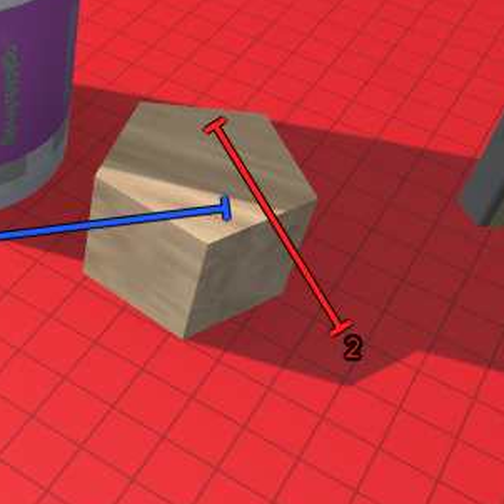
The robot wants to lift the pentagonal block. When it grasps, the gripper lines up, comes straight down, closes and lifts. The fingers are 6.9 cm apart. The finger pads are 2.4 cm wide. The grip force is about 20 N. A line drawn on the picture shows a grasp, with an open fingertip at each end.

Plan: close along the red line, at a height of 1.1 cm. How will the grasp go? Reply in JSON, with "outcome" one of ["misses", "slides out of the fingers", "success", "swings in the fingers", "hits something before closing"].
{"outcome": "success"}
